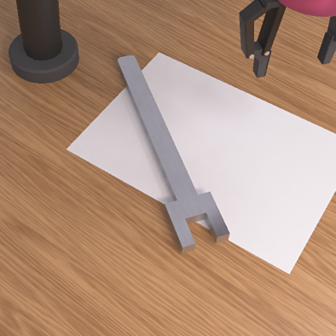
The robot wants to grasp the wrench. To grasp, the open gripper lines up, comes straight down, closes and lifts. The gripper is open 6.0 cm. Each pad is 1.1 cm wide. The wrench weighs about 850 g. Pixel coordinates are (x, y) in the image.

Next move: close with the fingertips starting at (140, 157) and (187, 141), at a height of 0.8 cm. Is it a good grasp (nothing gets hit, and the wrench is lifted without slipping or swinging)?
Yes
